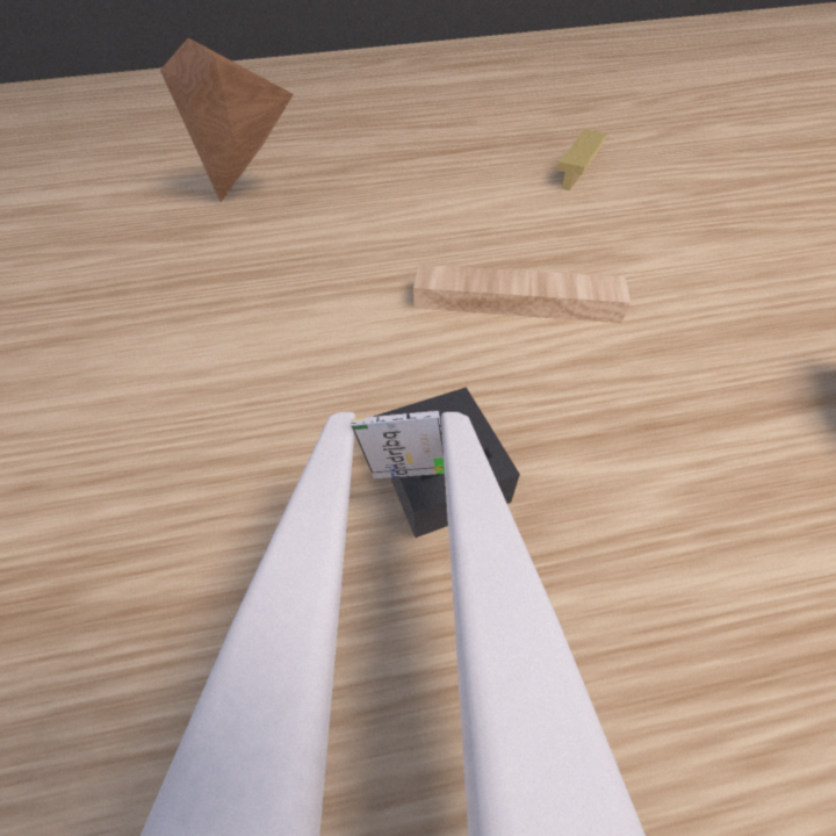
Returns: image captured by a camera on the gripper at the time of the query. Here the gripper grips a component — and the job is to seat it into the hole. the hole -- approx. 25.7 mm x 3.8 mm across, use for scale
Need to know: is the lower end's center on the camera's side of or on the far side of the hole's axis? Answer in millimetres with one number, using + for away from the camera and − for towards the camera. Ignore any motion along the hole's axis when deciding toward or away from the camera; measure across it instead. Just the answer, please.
-7.9

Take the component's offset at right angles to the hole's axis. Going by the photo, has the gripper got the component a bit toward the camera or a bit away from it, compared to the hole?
A bit toward the camera, 7.9 mm.

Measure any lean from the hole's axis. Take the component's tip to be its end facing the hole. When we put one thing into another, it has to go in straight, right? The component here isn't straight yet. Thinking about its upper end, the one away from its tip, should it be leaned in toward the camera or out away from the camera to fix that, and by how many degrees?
Out away from the camera, 3 degrees.

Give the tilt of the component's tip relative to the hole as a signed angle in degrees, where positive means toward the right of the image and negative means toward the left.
+6°

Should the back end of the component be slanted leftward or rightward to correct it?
It should be slanted rightward.

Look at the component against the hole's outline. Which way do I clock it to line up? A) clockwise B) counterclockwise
B

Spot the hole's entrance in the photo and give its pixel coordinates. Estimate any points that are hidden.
[454, 463]

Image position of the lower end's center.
[410, 473]

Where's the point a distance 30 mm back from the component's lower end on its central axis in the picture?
[395, 421]

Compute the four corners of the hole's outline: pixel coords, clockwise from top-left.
[417, 471], [486, 447], [490, 456], [421, 480]

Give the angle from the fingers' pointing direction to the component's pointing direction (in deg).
83°

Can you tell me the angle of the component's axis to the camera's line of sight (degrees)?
29°

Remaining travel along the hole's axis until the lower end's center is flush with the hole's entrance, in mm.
5.7 mm

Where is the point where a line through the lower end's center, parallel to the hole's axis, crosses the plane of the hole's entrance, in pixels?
[410, 482]
